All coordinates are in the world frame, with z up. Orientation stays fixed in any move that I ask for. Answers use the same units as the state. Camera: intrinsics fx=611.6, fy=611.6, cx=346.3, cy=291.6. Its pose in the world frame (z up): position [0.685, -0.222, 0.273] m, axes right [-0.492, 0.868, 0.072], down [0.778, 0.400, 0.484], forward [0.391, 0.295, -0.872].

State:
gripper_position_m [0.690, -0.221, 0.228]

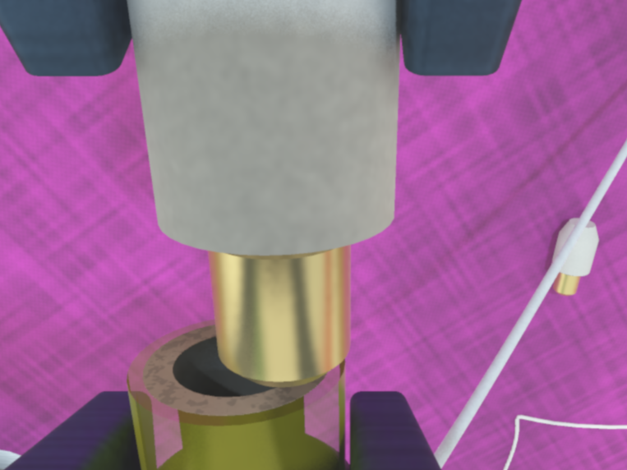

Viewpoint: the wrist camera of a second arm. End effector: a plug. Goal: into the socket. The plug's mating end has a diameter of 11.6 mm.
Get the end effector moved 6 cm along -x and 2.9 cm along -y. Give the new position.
[0.630, -0.250, 0.228]
